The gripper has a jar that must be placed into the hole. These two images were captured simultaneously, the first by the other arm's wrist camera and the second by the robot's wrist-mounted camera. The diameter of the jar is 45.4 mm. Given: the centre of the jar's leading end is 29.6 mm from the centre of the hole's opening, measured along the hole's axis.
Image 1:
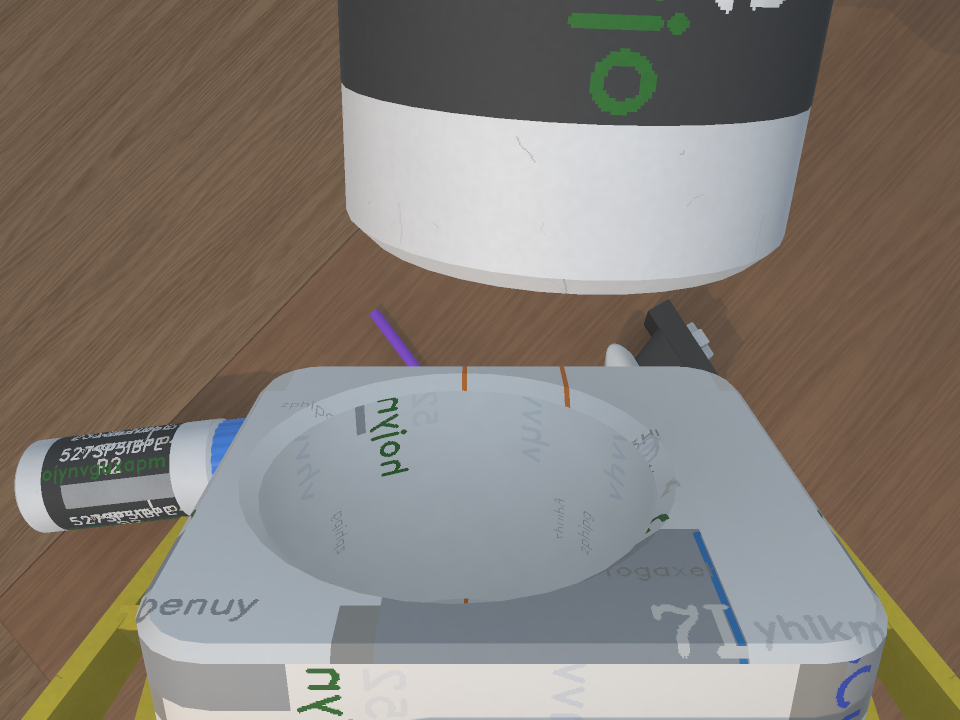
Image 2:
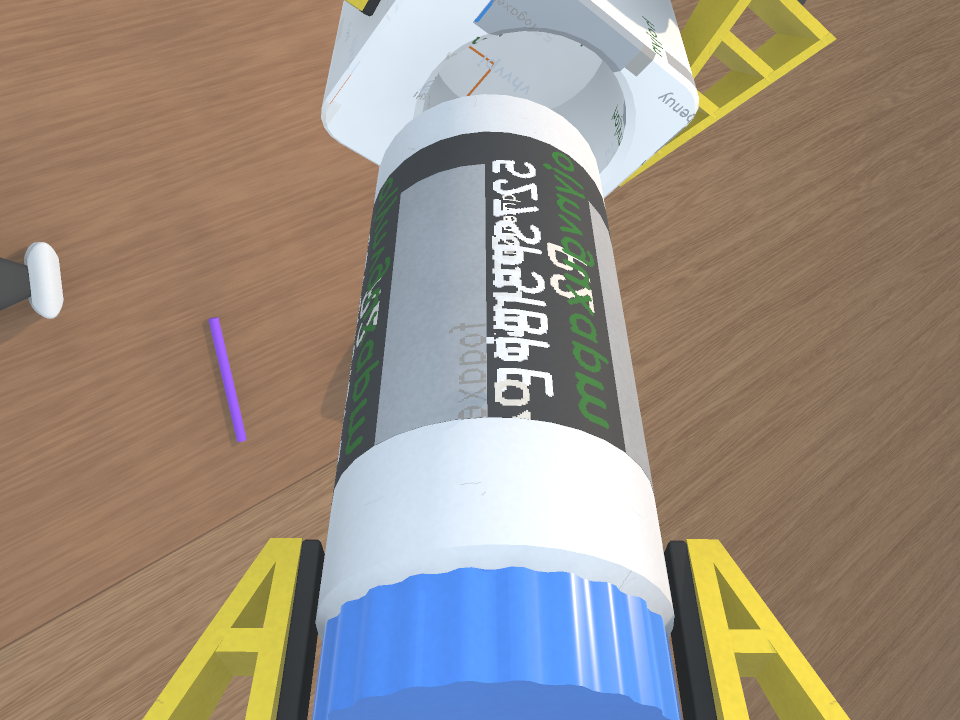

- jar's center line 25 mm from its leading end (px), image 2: [489, 271]

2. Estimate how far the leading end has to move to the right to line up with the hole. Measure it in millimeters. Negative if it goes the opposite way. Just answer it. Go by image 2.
8.2

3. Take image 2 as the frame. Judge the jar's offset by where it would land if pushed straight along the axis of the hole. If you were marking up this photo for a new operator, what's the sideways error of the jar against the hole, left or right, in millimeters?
Left, 8.2 mm
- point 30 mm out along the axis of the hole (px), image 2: [528, 217]
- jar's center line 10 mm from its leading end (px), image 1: [567, 129]
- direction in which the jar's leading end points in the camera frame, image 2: [0.00, -0.74, 0.67]
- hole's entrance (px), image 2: [523, 132]
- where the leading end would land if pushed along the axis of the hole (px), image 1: [550, 462]
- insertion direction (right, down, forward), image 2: [0.00, -0.78, 0.62]
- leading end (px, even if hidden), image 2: [488, 189]
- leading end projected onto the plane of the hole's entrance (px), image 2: [487, 105]
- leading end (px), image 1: [559, 224]
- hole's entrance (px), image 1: [458, 460]

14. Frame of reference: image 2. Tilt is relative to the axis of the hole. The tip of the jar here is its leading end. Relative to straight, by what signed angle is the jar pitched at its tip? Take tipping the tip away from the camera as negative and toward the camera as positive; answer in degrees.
-3°

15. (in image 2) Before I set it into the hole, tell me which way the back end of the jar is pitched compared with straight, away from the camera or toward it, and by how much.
Toward the camera by 3°

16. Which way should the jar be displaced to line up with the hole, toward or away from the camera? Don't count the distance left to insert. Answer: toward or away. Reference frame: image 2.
away

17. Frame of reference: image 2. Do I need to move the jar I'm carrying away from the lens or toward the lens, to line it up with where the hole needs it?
I need to move it away from the lens.
